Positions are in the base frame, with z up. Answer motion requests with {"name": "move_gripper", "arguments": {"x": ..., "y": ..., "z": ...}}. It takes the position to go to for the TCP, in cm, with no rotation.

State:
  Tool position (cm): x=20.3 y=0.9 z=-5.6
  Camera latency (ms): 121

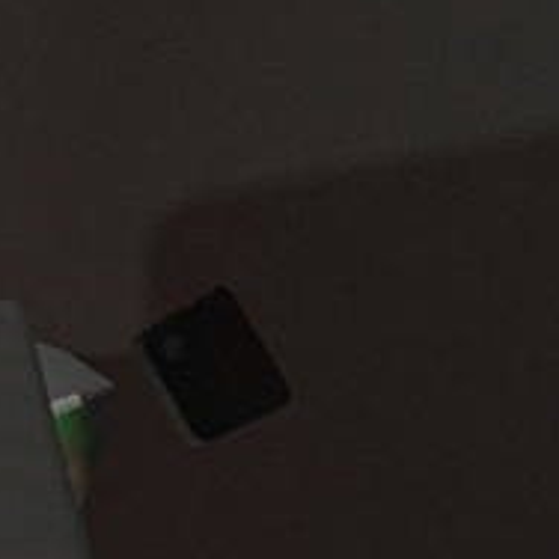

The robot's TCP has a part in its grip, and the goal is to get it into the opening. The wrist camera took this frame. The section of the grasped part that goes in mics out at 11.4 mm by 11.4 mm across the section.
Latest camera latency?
121 ms
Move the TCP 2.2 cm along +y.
{"name": "move_gripper", "arguments": {"x": 20.3, "y": 3.1, "z": -5.6}}
